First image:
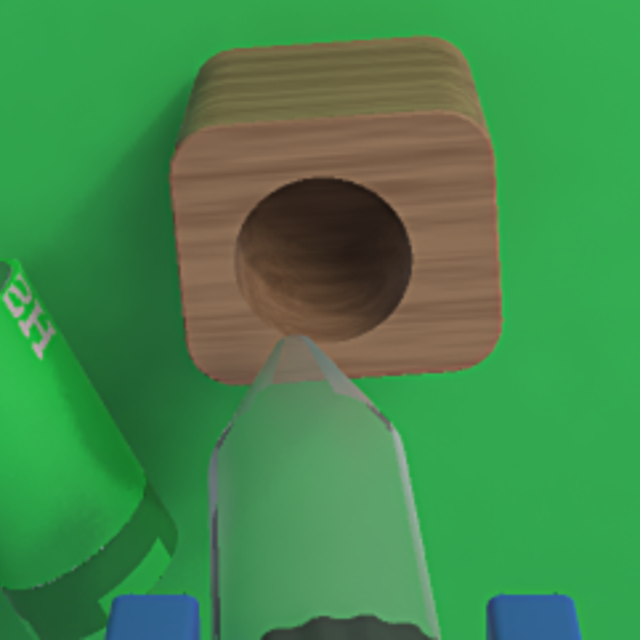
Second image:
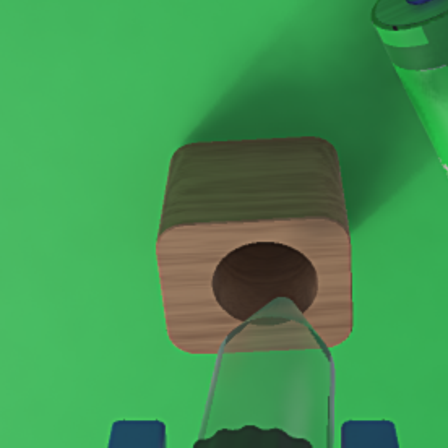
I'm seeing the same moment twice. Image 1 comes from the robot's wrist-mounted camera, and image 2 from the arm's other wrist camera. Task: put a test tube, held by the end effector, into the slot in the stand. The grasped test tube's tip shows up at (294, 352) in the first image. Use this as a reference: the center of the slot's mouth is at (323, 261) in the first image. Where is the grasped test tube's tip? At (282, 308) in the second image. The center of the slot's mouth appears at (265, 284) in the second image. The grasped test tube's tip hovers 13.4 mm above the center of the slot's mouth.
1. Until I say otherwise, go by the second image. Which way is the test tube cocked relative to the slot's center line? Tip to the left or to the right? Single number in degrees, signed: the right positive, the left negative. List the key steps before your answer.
Tip at (282, 308)
30 mm back along its center line: (270, 409)
If it were straight, that would be at (286, 434)
The difference has a component of 16.1 px to the left
At about 5.85 px/mm, that's 16.1 / 5.85 = 2.8 mm
Its rear end leans asin(2.8 / 30) = 5° that way, so its tip points to the right
Answer: 5
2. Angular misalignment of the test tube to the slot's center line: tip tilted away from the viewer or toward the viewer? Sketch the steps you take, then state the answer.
Tip at (282, 308)
30 mm back along its center line: (270, 409)
If it were straight, that would be at (286, 434)
The difference has a component of 22.2 px toward the viewer
At about 4.25 px/mm, that's 22.2 / 4.25 = 5.2 mm
Its rear end leans asin(5.2 / 30) = 10° that way, so its tip points away from the viewer
Answer: Away
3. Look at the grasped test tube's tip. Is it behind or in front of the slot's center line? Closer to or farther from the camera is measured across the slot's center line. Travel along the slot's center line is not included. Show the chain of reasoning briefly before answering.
The second image: tip at (282, 308), slot at (265, 284)
The first image: tip at (294, 352), slot at (323, 261)
Let g be the gap along the axis, d the offset away from the second image's camera, and s the offset to the right in the second image
s ≈ 3.5 mm
In the second image it looks 4.7 mm out along the axis: 0.66 g + 0.75 d - 0.01 s = 4.7
In the first image it looks 10.9 mm out along the axis: 0.44 g - 0.9 d + 0.04 s = 10.9
Solving: g = 13.3 mm, d = -5.4 mm
Answer: In front
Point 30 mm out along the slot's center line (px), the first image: (321, 384)
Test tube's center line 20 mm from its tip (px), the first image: (307, 473)
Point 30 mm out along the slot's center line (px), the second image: (266, 394)
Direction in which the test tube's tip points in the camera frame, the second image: [0.10, -0.23, 0.97]
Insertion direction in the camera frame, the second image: [0.01, -0.40, 0.92]
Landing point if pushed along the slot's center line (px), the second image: (281, 264)
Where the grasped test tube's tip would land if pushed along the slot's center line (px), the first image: (297, 300)
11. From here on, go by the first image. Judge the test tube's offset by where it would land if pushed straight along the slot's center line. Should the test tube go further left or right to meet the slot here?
right
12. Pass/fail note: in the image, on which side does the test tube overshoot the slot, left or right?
Left
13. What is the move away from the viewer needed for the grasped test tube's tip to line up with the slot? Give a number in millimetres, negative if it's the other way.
-5.6
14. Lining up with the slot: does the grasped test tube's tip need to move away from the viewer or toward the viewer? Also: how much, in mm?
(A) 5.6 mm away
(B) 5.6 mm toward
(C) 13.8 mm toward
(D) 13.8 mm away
B
